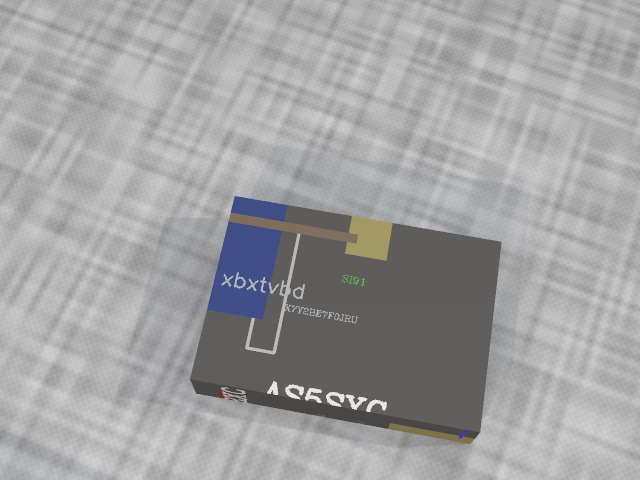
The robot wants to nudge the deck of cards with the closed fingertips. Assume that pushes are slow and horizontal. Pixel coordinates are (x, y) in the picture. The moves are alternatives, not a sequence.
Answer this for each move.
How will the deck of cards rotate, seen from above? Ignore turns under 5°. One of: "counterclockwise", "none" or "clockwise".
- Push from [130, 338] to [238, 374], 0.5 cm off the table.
counterclockwise
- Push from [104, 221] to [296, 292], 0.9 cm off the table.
none
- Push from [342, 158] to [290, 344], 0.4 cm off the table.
counterclockwise
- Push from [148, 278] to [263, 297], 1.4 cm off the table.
none
